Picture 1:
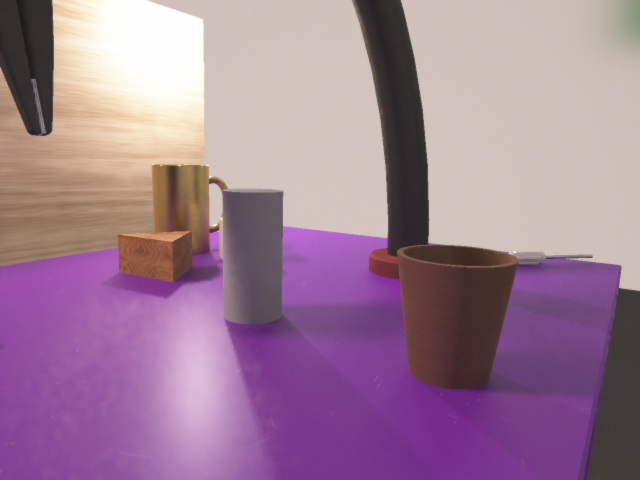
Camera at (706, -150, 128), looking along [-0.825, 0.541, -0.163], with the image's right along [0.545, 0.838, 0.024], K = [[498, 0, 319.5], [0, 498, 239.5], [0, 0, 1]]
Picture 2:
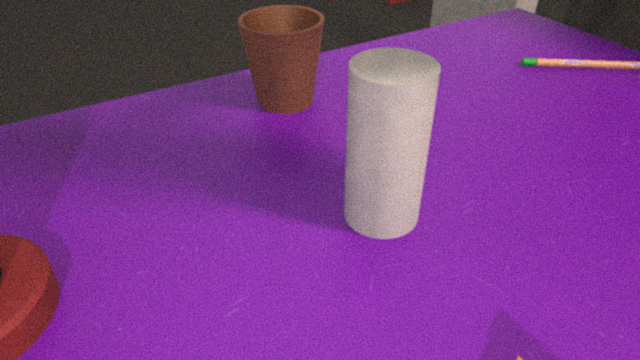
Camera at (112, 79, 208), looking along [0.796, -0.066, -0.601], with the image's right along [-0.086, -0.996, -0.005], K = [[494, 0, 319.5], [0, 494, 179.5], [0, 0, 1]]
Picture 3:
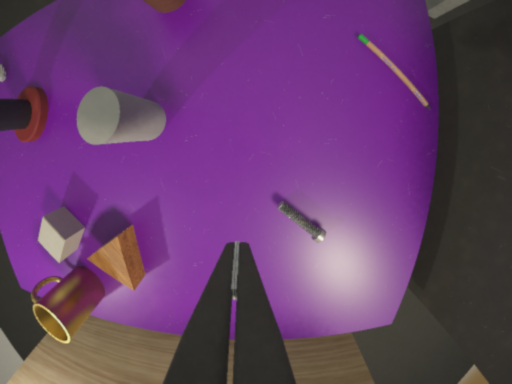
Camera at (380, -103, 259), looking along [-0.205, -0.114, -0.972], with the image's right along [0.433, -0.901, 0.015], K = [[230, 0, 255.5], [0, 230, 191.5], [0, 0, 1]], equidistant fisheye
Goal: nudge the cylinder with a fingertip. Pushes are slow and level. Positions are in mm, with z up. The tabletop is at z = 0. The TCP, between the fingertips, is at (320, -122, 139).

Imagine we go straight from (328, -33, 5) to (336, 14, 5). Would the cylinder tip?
No.
